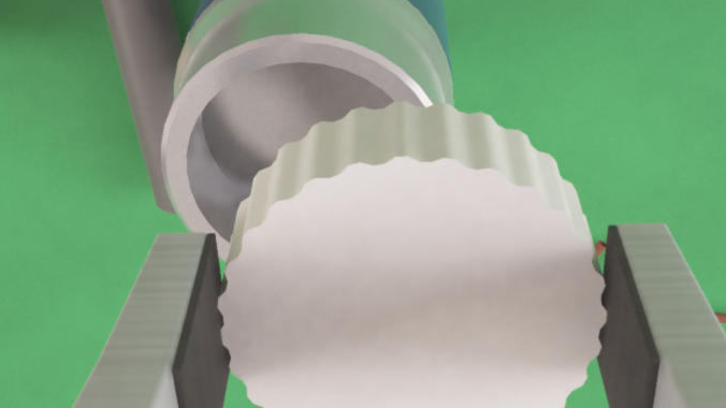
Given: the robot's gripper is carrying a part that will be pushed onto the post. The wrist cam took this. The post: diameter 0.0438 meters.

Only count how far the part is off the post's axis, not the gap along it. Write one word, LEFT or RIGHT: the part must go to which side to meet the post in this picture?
LEFT
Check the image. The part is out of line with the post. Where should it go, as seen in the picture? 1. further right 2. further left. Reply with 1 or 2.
2
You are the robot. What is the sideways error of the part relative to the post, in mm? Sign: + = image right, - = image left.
+15.6 mm
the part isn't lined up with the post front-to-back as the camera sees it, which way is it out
back, away from the camera
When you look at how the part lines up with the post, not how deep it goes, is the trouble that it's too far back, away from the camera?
Yes
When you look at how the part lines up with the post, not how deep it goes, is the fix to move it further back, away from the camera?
No
